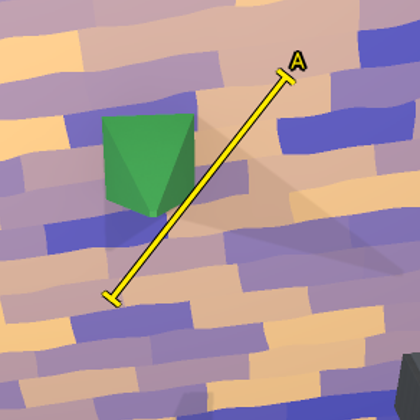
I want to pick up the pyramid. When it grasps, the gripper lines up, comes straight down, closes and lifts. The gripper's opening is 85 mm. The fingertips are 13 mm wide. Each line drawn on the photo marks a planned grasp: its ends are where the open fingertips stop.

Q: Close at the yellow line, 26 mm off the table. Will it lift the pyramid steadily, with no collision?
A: No.
